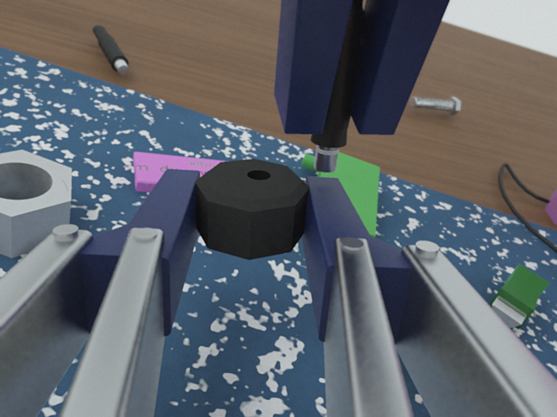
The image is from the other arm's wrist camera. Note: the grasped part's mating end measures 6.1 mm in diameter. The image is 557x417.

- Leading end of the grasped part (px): [325, 168]
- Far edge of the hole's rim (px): [260, 170]
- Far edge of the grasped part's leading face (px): [324, 164]
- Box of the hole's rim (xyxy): [247, 170, 270, 180]
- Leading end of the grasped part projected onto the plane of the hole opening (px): [324, 172]
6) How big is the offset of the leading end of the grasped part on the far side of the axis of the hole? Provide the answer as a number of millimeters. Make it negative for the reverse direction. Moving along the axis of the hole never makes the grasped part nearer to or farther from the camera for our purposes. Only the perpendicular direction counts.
+5
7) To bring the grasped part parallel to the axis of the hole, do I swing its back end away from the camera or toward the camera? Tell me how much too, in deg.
0.1 deg toward
